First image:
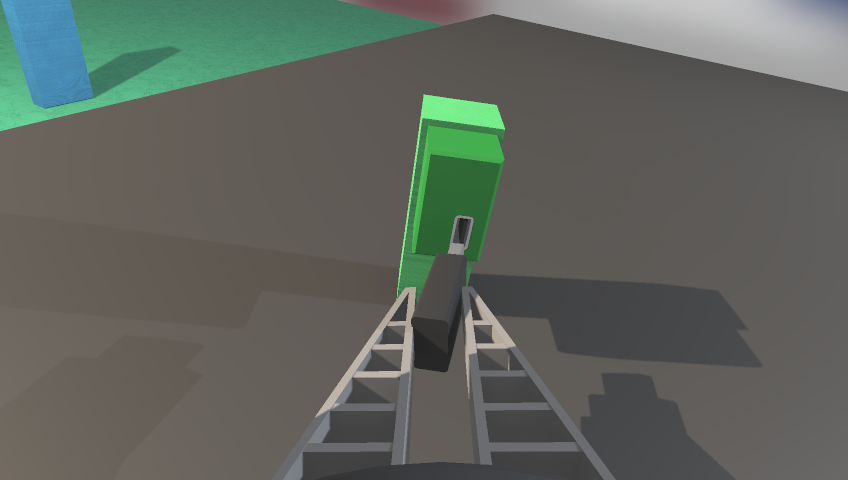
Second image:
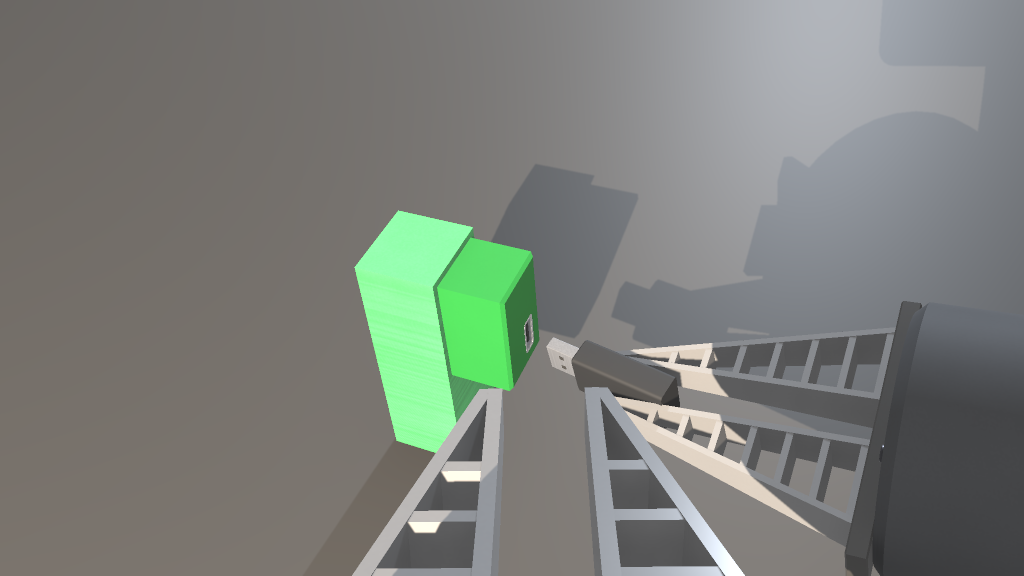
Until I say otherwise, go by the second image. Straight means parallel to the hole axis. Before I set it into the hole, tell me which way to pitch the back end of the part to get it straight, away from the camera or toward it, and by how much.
Away from the camera by 10°
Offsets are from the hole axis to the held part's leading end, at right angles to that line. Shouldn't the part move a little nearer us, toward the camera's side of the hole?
Yes
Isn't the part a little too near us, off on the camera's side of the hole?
No
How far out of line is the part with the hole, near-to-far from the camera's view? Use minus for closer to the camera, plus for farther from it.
+3.2 mm
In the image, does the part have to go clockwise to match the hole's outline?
Yes.
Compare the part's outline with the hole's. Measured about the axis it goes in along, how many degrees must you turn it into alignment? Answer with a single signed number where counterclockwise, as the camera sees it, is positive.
-10 degrees
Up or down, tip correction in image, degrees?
Down 8°
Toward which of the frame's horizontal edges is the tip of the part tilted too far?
Toward the top edge
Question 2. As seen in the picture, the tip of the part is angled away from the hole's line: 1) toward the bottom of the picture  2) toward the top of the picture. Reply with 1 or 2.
2
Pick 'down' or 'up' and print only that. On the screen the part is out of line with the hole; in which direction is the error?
down
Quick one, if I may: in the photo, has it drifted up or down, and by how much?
Down, 4.0 mm
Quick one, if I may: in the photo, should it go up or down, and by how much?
Up, 4.0 mm
